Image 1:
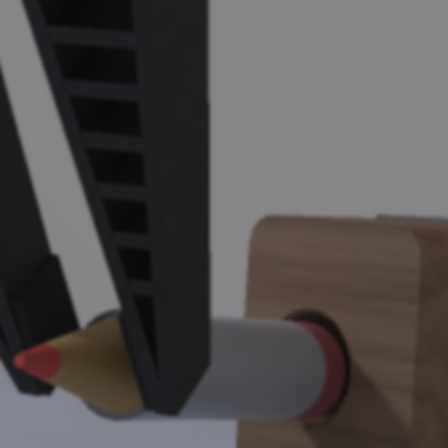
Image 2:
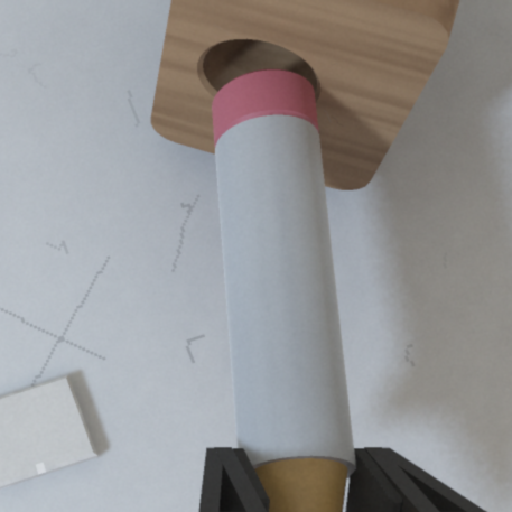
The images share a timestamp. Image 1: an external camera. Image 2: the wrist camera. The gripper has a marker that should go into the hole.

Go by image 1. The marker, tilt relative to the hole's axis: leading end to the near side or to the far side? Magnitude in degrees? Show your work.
If it were straight, the marker would be seen about 44° from end-on
It's seen about 25° from end-on
Its back end leans 44 - 25 = 19° to the near side, so its leading end points to the far side
So: Far side, 19°

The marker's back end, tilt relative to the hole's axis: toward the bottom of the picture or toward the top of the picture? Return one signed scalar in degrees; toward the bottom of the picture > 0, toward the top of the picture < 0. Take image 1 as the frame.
-2

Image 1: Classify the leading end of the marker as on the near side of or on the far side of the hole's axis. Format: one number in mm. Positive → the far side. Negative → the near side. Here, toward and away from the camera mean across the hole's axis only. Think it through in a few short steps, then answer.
Image 1: leading end at [303, 370], hole at [307, 368]
Image 2: leading end at [262, 96], hole at [257, 80]
Let g be the gap along the axis, d the offset away from image 1's camera, and s the offset downward in image 1
s ≈ 0.5 mm
In image 1 it looks 0.8 mm out along the axis: 0.7 g + 0.72 d = 0.8
In image 2 it looks 1.5 mm across the axis (right is positive): -0.99 d + 0.13 s = 1.5
Solving: g = 2.6 mm, d = -1.4 mm
So: -1.4
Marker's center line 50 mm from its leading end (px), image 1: [169, 366]
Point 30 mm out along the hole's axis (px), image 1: [182, 371]
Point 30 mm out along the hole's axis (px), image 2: [206, 236]
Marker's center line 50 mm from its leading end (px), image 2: [287, 373]
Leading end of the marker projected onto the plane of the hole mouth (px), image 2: [266, 83]
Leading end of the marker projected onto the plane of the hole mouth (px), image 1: [313, 370]

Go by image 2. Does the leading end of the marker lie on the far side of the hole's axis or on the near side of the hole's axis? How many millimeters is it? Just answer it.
Far side, 0.3 mm

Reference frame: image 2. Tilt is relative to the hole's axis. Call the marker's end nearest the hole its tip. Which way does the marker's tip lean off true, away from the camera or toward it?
Away

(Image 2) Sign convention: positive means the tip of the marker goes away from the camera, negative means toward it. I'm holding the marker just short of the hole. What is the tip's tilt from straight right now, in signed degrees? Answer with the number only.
4
